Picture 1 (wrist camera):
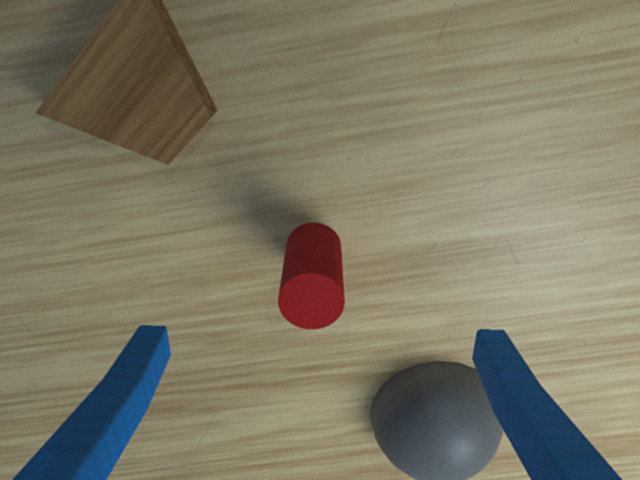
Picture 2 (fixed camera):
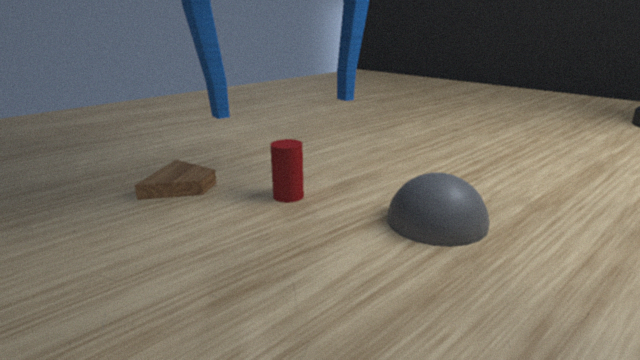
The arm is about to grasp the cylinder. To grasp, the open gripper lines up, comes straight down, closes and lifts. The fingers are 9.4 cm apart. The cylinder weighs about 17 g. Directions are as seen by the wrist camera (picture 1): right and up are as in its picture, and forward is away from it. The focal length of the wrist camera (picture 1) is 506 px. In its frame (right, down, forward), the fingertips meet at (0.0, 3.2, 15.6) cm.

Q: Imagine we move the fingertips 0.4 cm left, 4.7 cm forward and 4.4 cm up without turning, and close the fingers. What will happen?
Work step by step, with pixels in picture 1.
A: Open fingertips: (194, 207) and (429, 209)
Their height above the table: 0.8 cm
Way in: clear.
Between the pads: nothing. They close 0.3 cm to the side of it.
Answer: The fingers miss it, and close on air.

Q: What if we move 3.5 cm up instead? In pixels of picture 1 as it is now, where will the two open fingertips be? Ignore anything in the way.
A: (169, 229) and (474, 232)

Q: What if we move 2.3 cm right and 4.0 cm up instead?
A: (242, 212) and (547, 215)
